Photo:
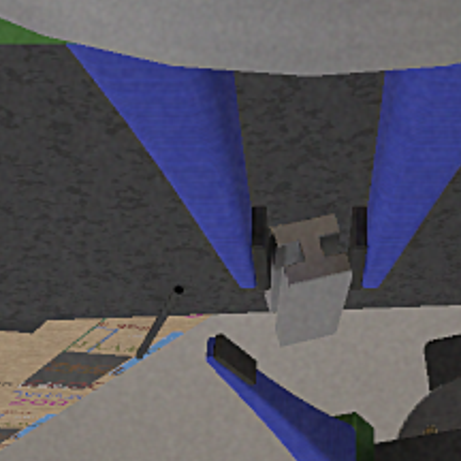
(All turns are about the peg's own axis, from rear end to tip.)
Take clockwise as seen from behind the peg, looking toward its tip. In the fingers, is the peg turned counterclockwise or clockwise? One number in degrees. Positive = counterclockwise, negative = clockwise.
16
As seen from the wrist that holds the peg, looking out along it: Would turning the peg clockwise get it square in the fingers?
Yes
